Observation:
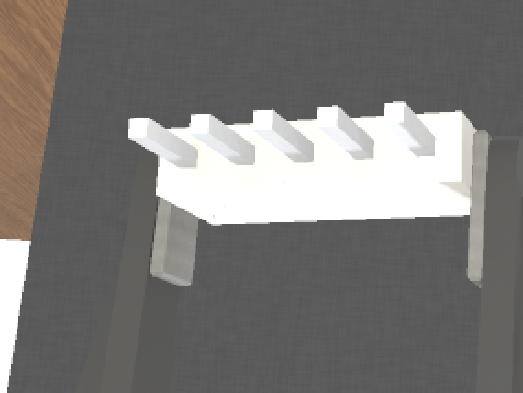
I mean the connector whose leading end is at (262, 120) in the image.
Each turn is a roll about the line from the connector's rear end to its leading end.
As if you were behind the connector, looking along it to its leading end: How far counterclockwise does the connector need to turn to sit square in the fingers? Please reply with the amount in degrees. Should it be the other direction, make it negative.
2
